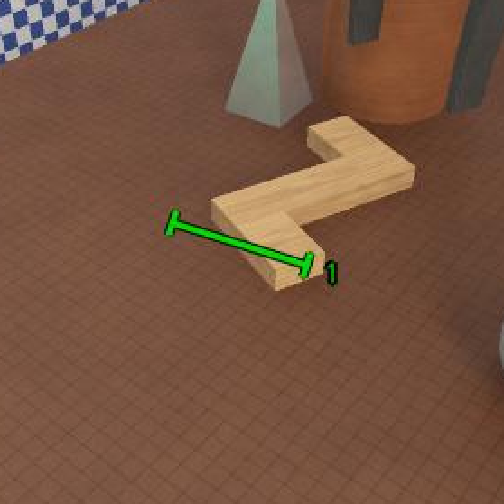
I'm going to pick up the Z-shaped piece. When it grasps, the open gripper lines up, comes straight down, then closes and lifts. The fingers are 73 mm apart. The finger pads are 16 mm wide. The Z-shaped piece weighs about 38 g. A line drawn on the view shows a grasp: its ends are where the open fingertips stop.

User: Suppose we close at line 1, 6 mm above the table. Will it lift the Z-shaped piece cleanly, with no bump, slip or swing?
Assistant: No
